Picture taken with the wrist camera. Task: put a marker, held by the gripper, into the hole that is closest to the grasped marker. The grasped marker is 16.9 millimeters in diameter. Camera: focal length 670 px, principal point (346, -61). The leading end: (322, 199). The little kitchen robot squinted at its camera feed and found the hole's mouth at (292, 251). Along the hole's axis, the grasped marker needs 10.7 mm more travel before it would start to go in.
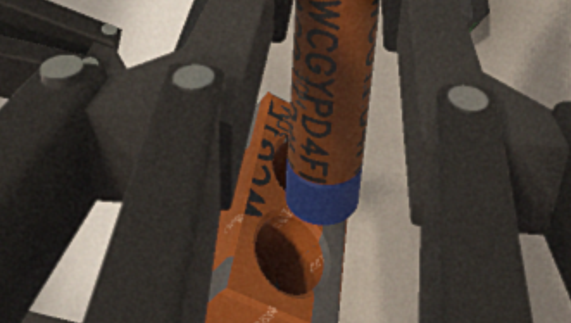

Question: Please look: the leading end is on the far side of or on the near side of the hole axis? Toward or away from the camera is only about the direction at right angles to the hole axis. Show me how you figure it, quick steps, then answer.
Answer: Leading end at (322, 199), hole at (292, 251)
Gap along the axis ≈ 10.7 mm
Pushed straight in, it lands at (298, 221)
Its miss has a component of 22.4 px to the far side
Scale that way ≈ 3.45 px/mm
Offset = 22.4 / 3.45 = 6.5 mm
Final answer: Far side
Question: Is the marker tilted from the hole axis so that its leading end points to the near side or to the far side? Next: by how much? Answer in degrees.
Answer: 9° to the far side
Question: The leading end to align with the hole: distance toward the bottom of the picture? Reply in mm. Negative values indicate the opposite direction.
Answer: 4.2
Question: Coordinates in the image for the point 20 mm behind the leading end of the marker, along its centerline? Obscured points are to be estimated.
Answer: (327, 129)
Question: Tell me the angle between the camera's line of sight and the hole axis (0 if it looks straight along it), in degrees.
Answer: 40
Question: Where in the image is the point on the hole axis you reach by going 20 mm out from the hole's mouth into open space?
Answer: (340, 209)
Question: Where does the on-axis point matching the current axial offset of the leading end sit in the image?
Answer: (317, 229)
